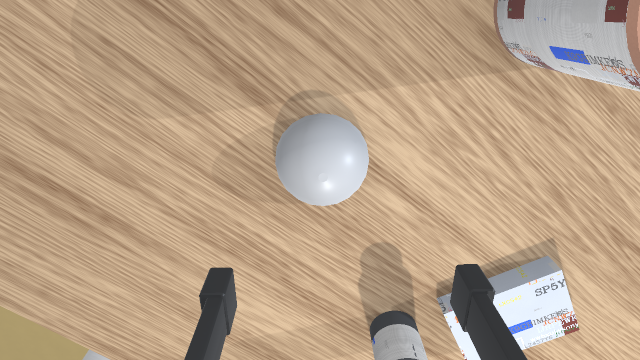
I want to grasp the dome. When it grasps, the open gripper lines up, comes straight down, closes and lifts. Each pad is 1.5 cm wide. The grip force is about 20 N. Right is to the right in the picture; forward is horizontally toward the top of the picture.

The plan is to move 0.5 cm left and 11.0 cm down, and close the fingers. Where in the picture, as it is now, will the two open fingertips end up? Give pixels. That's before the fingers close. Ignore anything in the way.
(259, 171) and (385, 170)

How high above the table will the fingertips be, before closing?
2.1 cm

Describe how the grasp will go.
It slips out of the fingers as they lift.

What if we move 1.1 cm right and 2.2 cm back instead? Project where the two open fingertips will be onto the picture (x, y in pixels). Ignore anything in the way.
(269, 332) and (473, 329)

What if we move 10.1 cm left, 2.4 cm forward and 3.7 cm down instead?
(8, 186) and (195, 184)
